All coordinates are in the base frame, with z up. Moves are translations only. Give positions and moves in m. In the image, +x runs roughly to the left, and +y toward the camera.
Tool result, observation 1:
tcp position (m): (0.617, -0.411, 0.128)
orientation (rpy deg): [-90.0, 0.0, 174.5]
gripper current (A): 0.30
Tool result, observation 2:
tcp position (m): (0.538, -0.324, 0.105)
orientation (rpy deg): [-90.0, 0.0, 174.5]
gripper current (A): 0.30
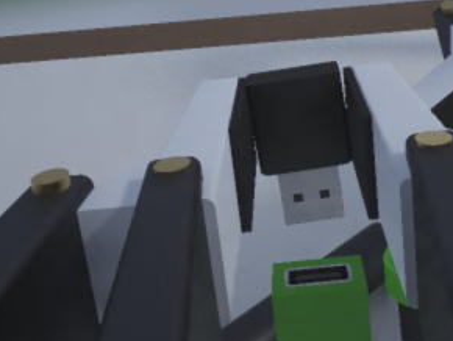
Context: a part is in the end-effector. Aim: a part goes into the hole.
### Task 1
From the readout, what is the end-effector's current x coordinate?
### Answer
0.538

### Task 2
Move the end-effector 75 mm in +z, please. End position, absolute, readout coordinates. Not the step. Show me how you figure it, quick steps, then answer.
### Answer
Now at (0.538, -0.324, 0.105)
Move by (0.000, 0.000, 0.075)
x: 0.538 + 0.000 = 0.538
y: -0.324 + 0.000 = -0.324
z: 0.105 + 0.075 = 0.180
Final answer: (0.538, -0.324, 0.180)

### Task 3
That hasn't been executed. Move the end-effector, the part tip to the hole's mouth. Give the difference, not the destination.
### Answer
(0.001, 0.001, -0.013)

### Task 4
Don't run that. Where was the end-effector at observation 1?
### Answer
(0.617, -0.411, 0.128)

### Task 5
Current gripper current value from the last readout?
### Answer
0.30 A
